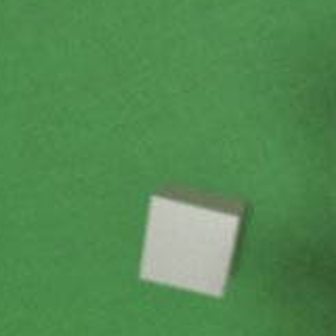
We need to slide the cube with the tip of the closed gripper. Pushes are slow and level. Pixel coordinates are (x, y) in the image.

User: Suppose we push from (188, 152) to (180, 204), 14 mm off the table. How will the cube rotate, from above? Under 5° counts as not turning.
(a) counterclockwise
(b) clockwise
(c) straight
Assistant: a

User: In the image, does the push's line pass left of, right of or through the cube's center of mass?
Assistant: Left of it

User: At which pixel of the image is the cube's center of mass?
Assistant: (194, 237)

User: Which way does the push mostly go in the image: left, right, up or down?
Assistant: down
